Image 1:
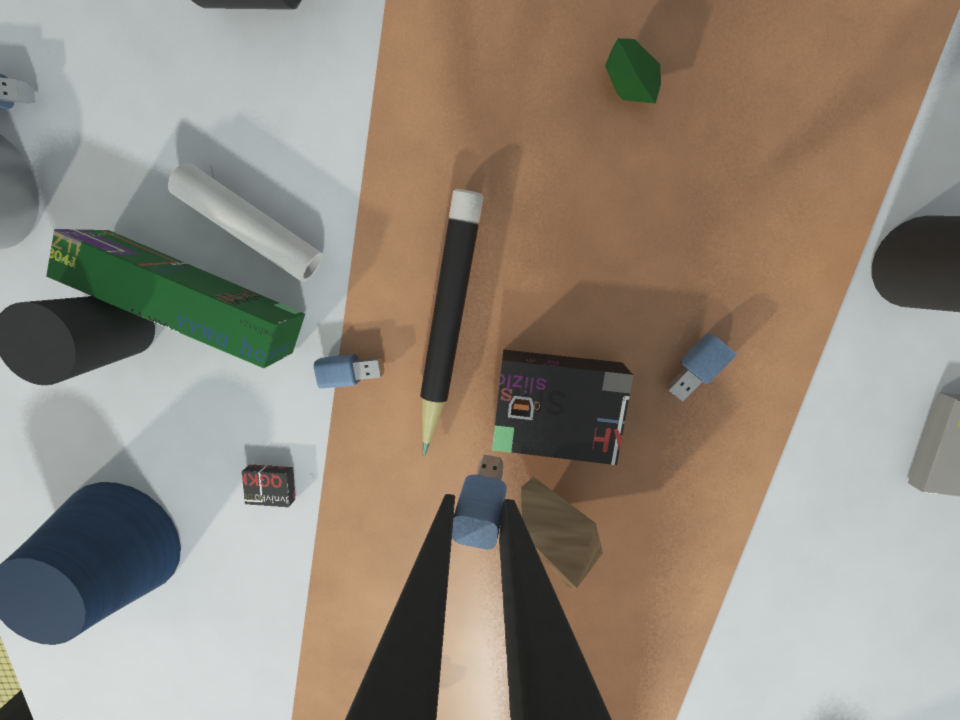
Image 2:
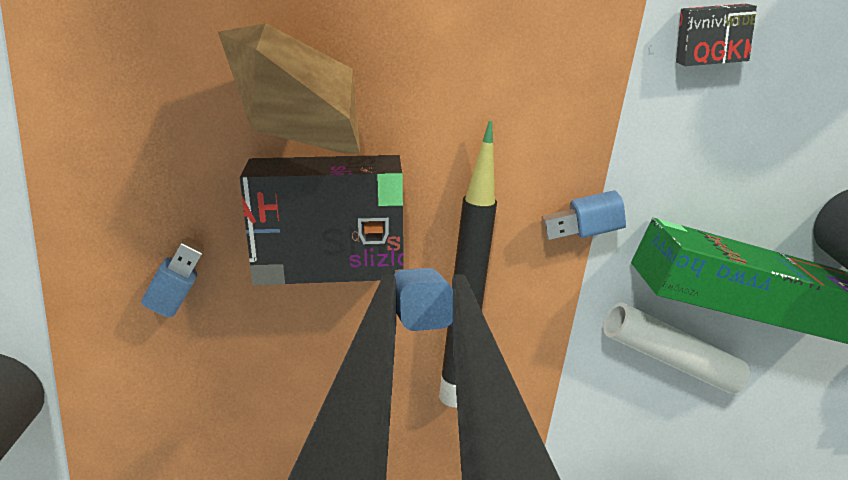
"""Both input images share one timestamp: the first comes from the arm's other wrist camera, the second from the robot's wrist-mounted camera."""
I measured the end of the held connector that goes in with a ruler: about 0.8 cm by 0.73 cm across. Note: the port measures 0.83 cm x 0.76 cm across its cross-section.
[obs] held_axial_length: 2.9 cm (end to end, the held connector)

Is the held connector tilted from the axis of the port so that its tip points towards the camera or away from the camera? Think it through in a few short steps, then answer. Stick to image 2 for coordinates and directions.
Tip at [409, 281]
20 mm back along its center line: [421, 297]
If it were straight, that would be at [413, 318]
The difference has a component of 18.3 px towards the camera
At about 3.36 px/mm, that's 18.3 / 3.36 = 5.4 mm
Its rear end leans asin(5.4 / 20) = 16° that way, so its tip points away from the camera
=> away
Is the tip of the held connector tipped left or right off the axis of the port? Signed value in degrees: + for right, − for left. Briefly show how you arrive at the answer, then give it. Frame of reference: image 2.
Tip at [409, 281]
20 mm back along its center line: [421, 297]
If it were straight, that would be at [413, 318]
The difference has a component of 8.5 px right
At about 3.89 px/mm, that's 8.5 / 3.89 = 2.2 mm
Its rear end leans asin(2.2 / 20) = 6° that way, so its tip points left
=> -6
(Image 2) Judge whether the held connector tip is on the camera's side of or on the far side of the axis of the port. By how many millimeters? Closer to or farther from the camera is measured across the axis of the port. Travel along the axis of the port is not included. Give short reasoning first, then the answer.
Image 2: tip at [409, 281], port at [373, 231]
Image 1: tip at [491, 463], port at [521, 407]
Let g be the gap along the axis, d the offset away from image 2's camera, and s the offset to the right in image 2
s ≈ 10.0 mm
In image 2 it looks 14.5 mm out along the axis: 0.41 g + 0.91 d - 0.05 s = 14.5
In image 1 it looks 18.3 mm out along the axis: 0.34 g - 0.94 d - 0.1 s = 18.3
Solving: g = 45.6 mm, d = -4.0 mm
=> camera's side, 4.0 mm
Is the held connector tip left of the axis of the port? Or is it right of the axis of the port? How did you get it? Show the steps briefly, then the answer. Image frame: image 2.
Tip at [409, 281], port at [373, 231]
Gap along the axis ≈ 45.7 mm
Pushed straight in, it lands at [401, 218]
Its miss has a component of 29.0 px right
Scale that way ≈ 2.89 px/mm
Offset = 29.0 / 2.89 = 10.0 mm
=> right
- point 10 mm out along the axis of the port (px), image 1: [521, 416]
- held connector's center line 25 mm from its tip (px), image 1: [477, 521]
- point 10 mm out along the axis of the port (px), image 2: [373, 243]
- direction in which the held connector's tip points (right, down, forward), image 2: [-0.17, -0.15, 0.97]
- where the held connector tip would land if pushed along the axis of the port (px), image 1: [496, 414]
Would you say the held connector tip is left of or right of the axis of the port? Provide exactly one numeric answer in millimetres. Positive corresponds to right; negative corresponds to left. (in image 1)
-10.2
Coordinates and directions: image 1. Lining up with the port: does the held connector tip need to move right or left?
right
